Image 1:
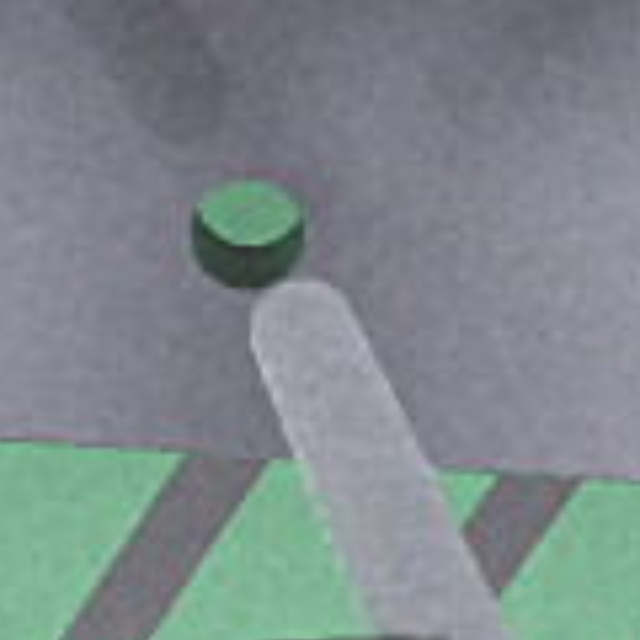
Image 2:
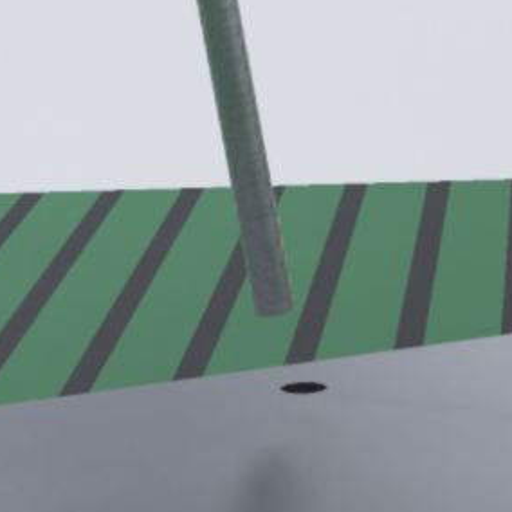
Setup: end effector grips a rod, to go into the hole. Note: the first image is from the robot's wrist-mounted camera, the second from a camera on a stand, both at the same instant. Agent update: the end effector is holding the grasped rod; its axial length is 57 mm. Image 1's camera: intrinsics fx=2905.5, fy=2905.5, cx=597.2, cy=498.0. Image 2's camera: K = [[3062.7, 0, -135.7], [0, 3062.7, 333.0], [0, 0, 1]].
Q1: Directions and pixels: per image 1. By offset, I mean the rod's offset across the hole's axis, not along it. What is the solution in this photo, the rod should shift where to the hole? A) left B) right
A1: A
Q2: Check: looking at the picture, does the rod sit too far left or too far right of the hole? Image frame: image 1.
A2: Too far right
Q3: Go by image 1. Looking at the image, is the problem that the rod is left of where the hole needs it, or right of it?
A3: It's right of it.
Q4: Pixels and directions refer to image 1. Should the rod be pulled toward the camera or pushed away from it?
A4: pulled
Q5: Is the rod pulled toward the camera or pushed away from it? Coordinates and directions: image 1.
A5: pushed
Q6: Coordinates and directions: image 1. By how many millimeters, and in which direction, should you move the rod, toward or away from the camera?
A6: 1 mm toward the camera
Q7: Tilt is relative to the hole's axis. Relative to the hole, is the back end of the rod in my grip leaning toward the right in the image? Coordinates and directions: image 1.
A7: Yes
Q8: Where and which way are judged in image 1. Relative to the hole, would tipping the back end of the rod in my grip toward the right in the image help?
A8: No
